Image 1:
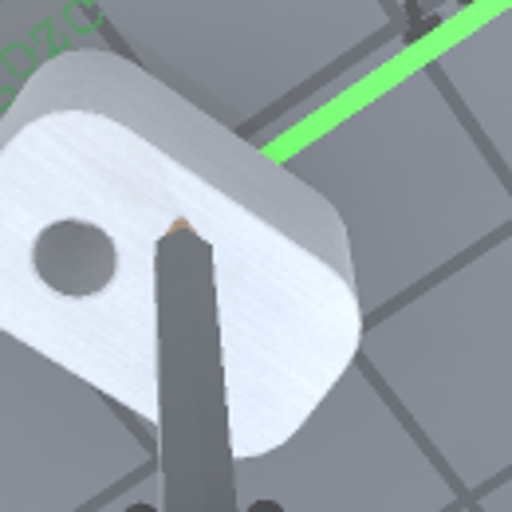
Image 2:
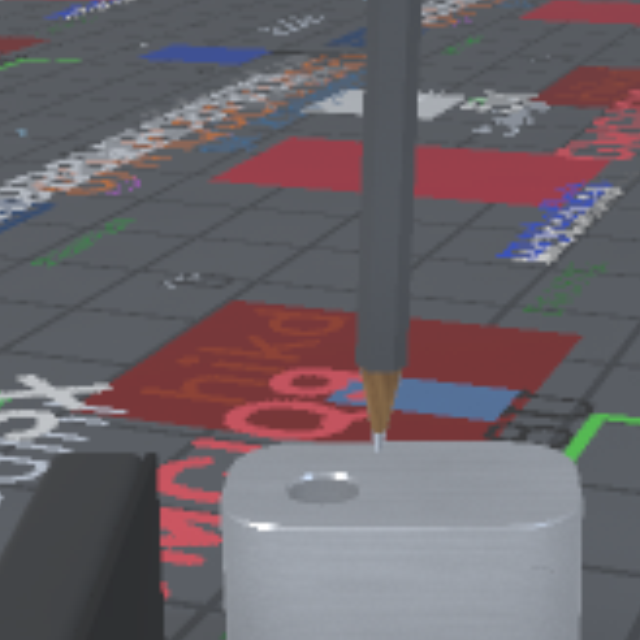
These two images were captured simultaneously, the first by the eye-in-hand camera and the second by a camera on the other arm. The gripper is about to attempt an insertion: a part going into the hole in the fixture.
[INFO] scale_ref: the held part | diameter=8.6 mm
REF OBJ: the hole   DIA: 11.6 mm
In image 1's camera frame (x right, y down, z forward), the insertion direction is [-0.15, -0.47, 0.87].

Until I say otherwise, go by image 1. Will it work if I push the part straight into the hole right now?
Not yet. Swing the part's rear end 3° left, pivoting on its leading end. Move the part 14 mm left and 9 mm away from the camera. Then guide it straight in.
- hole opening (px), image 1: (74, 260)
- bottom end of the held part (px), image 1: (180, 216)
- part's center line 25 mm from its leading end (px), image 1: (184, 283)
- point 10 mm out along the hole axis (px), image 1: (70, 284)
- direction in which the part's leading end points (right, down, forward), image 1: [-0.19, -0.50, 0.85]
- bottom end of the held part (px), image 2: (378, 451)
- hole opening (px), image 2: (324, 488)
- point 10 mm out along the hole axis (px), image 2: (322, 431)
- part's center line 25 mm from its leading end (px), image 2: (383, 311)
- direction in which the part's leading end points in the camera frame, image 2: [-0.04, 0.95, 0.32]
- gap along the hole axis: 1 mm
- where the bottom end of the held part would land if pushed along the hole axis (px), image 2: (378, 454)
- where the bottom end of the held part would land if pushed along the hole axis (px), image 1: (180, 215)
